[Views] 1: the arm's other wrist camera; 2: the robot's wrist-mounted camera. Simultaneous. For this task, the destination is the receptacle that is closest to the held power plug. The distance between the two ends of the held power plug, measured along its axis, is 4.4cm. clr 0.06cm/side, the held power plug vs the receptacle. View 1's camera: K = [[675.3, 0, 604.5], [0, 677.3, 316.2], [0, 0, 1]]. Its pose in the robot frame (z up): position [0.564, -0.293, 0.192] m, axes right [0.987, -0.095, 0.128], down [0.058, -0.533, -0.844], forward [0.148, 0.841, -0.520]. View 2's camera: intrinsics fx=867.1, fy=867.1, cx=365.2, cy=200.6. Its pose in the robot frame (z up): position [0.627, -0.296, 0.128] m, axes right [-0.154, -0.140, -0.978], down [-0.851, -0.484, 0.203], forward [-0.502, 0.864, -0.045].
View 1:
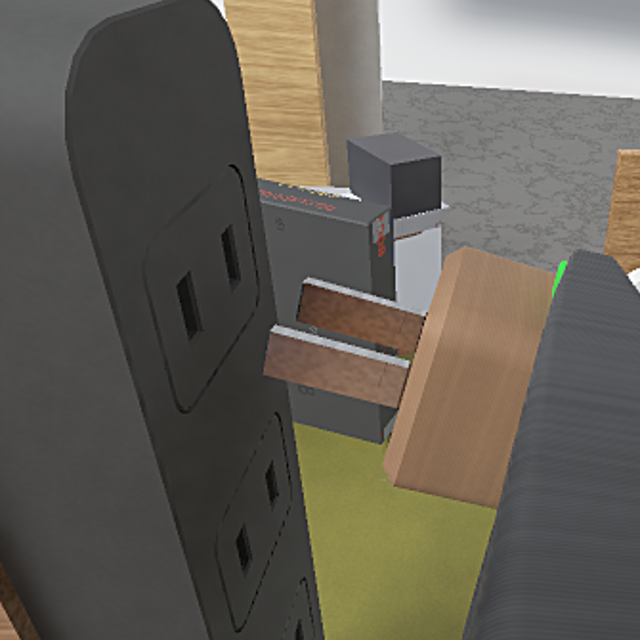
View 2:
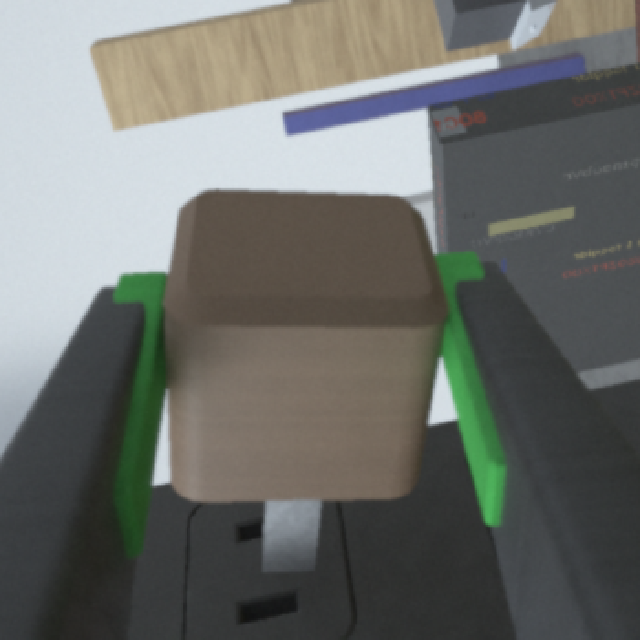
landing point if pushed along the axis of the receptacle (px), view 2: (299, 564)
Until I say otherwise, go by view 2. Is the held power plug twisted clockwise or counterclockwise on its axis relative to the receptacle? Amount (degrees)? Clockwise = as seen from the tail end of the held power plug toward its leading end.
clockwise, 3 degrees
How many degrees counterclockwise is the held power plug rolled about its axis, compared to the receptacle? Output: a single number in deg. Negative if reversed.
-3
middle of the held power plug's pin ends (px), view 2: (287, 524)
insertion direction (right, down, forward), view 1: [-0.99, -0.06, -0.15]
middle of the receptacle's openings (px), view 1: (212, 282)
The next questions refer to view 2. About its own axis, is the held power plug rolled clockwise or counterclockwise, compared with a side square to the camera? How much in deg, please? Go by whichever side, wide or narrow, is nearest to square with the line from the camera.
counterclockwise, 4 degrees
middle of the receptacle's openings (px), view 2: (266, 565)
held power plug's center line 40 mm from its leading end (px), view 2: (304, 273)
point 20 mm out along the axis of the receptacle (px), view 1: (381, 292)
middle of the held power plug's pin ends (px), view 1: (283, 322)
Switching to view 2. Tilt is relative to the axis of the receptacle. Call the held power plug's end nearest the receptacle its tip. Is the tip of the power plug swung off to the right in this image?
No.
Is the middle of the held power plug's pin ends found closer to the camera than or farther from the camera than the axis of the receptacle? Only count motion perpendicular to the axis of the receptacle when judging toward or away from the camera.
closer
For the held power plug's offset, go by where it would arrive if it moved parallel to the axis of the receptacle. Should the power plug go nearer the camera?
No
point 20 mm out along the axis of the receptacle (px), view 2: (231, 461)
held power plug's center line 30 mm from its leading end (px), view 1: (513, 384)
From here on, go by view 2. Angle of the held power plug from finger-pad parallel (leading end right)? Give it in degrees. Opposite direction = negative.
-6
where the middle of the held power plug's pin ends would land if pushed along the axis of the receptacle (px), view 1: (215, 318)
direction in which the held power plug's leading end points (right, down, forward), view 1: [-0.93, -0.28, -0.23]
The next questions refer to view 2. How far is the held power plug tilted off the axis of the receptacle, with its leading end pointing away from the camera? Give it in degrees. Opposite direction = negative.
+5
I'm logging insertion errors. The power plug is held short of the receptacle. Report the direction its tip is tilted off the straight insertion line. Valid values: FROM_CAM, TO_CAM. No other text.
FROM_CAM
